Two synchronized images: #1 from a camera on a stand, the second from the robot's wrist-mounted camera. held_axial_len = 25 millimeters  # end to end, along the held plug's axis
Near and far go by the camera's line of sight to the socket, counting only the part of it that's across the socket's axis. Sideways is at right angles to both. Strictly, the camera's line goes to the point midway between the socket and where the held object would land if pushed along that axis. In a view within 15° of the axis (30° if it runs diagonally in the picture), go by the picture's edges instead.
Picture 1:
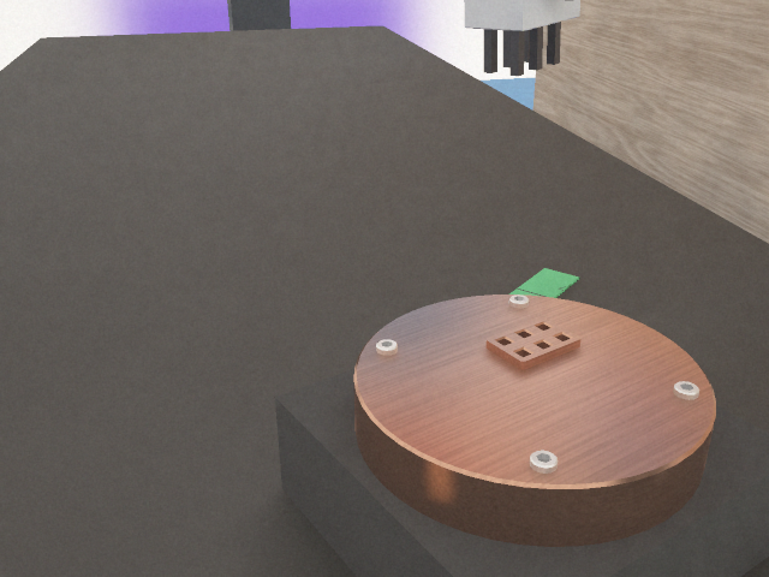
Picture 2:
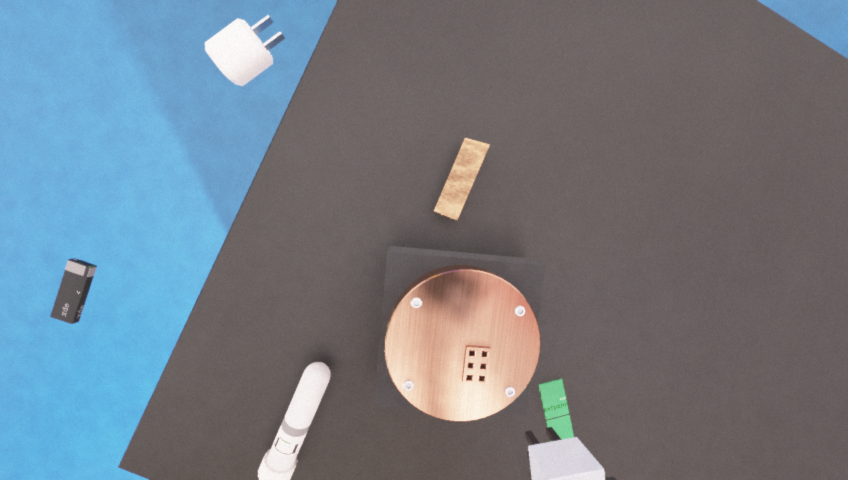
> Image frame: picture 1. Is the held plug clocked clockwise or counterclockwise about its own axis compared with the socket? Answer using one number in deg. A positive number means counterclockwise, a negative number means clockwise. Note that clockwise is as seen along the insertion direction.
12
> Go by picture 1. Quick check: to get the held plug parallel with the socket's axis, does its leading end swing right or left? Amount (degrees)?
left, 3°
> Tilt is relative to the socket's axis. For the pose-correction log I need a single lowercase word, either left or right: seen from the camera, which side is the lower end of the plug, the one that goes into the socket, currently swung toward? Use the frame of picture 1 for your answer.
right
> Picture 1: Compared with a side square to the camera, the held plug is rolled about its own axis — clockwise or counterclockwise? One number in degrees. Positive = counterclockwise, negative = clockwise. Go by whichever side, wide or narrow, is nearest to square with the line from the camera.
-34
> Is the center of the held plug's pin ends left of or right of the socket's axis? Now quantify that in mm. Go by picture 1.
left, 9 mm
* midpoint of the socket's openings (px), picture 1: x=533, y=338
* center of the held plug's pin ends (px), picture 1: x=522, y=67
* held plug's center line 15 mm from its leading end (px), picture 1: x=523, y=5
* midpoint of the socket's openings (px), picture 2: x=477, y=366
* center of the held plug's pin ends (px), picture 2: x=540, y=452
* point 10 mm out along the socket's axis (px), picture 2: x=481, y=374
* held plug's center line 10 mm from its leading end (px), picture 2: x=554, y=473
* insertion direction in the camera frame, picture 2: [-0.05, -0.09, 0.99]
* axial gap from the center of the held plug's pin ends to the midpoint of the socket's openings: 79 mm
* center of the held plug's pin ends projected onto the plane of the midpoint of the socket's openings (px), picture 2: x=486, y=356
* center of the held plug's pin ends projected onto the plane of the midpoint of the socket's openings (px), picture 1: x=503, y=338
